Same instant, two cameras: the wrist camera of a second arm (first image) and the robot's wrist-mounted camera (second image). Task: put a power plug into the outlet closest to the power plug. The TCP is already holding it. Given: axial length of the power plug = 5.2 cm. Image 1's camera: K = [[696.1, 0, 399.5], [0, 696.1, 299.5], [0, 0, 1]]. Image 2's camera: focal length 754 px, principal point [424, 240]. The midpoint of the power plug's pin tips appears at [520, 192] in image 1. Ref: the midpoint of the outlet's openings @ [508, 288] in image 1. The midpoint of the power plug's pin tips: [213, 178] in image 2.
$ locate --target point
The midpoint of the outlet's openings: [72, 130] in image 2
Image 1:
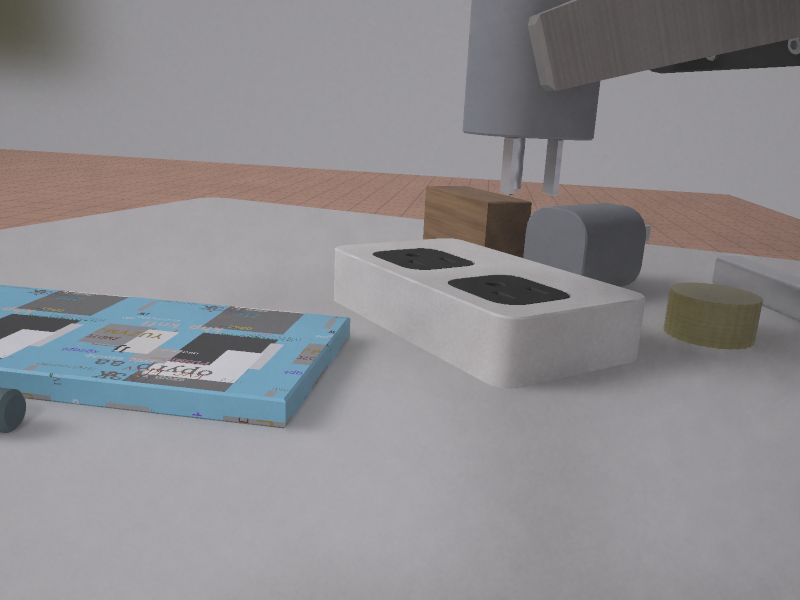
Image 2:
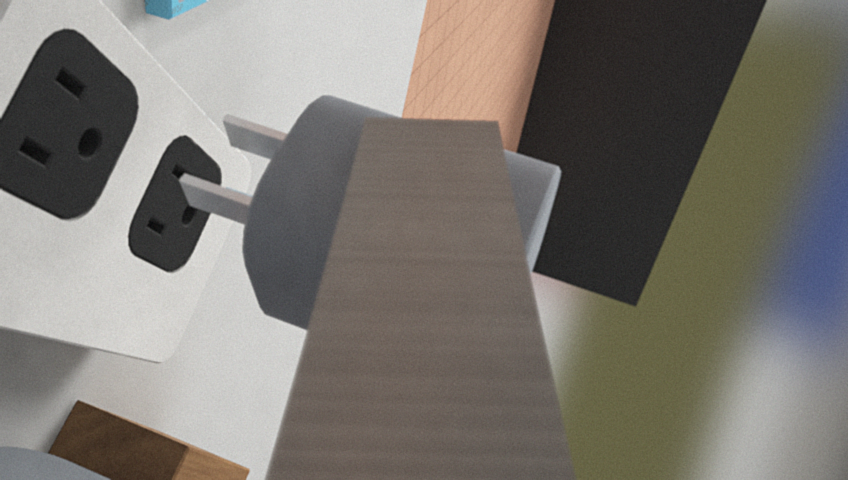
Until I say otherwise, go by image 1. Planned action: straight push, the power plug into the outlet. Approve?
No. Twist the power plug 19° counterclockwise, as seen from its rear end. Shift the power plug 0.1 cm left and 0.1 cm away from the camera. Then slide it straight in.
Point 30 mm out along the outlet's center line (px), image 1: [518, 184]
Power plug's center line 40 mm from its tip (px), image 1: [534, 39]
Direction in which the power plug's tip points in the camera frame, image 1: [-0.05, 0.96, 0.26]
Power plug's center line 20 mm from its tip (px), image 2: [325, 217]
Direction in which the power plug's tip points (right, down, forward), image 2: [-0.93, -0.32, 0.18]
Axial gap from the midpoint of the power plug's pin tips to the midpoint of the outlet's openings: 2.8 cm
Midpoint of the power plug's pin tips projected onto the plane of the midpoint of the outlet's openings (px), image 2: [67, 128]
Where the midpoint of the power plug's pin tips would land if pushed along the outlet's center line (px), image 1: [511, 289]
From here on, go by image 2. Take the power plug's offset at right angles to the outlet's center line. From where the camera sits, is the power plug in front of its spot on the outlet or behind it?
in front
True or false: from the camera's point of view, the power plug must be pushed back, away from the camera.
True
